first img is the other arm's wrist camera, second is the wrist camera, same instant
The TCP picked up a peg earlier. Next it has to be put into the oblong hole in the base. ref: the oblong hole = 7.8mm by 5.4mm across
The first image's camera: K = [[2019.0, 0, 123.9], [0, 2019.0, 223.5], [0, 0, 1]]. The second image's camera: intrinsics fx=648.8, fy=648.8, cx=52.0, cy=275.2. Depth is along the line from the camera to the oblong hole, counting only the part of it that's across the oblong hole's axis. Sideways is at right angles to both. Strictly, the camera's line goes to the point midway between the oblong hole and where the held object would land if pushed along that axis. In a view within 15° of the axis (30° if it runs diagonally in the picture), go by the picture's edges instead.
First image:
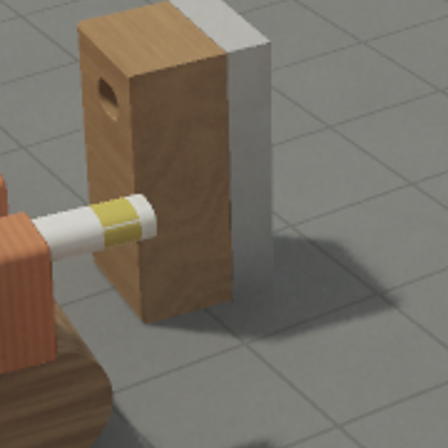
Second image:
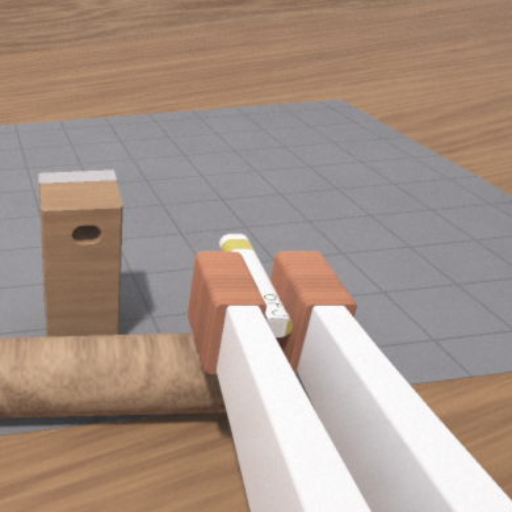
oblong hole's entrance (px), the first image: (108, 99)
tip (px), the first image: (147, 215)
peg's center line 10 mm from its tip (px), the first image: (80, 231)
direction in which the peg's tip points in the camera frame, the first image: [0.93, -0.23, 0.29]
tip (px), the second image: (233, 242)
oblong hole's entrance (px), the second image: (86, 235)
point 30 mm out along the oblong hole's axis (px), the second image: (97, 297)
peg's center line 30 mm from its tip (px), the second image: (266, 310)
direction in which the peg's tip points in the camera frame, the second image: [0.00, -0.53, 0.85]
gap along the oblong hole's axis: 10 mm
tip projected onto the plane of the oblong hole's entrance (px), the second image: (223, 225)
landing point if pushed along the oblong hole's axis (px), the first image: (209, 198)
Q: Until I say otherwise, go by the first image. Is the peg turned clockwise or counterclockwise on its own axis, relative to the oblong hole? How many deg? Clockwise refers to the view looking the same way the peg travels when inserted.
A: clockwise, 1.8 deg
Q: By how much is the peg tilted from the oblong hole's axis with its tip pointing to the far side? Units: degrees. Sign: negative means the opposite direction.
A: -1.6
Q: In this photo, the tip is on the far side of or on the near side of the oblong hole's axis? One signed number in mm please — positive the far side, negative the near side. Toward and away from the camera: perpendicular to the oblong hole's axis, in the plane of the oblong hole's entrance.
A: -32
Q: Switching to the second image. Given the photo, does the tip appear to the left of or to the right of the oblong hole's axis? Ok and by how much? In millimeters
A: right, 35 mm
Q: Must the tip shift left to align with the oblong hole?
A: yes
